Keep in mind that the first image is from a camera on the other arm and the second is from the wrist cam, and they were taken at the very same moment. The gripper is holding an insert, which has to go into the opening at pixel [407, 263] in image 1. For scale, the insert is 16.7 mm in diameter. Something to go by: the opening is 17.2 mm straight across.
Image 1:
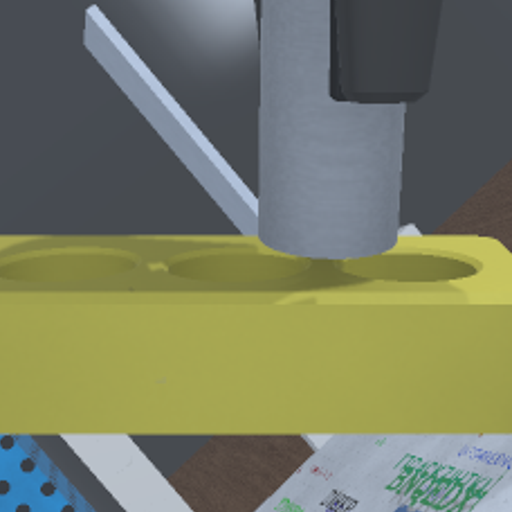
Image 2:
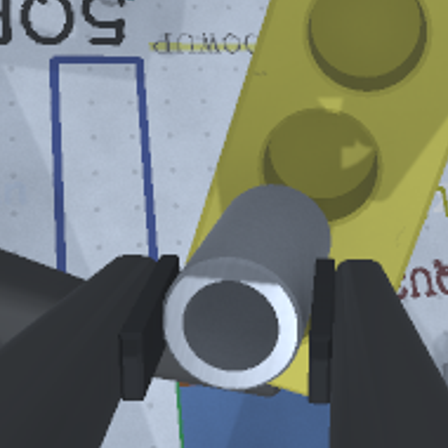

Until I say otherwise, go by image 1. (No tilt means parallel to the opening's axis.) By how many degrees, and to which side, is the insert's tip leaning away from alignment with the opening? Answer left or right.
2 degrees, left
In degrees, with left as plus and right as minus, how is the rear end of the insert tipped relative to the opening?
-2°
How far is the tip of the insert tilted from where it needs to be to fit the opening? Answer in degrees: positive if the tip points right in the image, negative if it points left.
-2°
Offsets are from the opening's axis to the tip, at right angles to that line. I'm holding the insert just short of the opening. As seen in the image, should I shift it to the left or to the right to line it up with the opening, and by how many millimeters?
To the right, 9.8 mm
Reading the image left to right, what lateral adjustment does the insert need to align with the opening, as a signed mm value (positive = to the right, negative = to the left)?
+9.8 mm
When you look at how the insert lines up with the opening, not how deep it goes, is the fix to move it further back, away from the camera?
Yes
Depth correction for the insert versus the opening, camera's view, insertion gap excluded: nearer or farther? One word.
farther
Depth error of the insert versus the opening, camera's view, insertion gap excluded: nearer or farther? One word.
nearer
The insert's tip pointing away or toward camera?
away
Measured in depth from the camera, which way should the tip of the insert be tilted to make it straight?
Toward the camera
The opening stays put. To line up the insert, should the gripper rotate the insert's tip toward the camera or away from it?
Rotate the tip 5° toward the camera.
